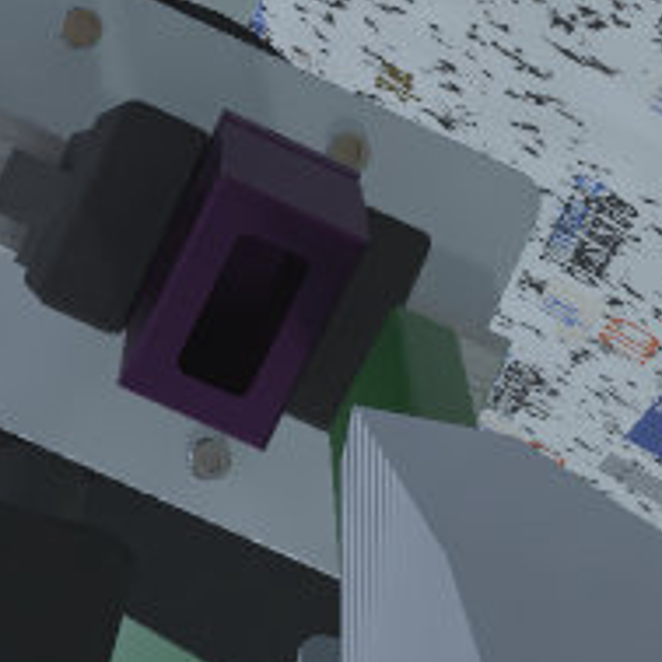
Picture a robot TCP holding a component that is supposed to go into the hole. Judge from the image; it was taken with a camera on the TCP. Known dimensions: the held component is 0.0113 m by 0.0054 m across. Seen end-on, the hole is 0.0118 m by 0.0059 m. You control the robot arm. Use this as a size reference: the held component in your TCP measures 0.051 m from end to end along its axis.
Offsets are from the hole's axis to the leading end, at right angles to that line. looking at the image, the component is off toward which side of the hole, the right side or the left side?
the right side
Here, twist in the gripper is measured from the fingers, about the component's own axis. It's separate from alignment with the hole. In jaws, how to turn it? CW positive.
-14°
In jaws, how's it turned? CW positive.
+14°
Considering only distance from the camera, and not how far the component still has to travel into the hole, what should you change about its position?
Move it closer to the camera
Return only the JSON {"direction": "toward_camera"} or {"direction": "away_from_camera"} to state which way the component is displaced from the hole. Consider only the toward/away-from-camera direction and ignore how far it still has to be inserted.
{"direction": "away_from_camera"}
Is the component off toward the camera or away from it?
away
